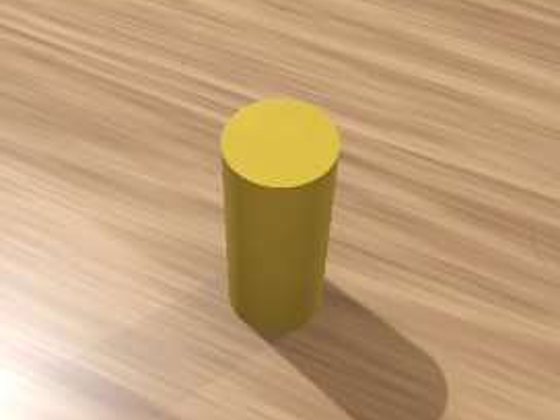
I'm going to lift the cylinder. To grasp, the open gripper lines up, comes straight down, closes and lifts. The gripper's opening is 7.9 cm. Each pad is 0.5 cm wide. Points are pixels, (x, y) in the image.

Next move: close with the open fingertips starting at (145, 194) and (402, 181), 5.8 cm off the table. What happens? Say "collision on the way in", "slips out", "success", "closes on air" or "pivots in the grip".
success
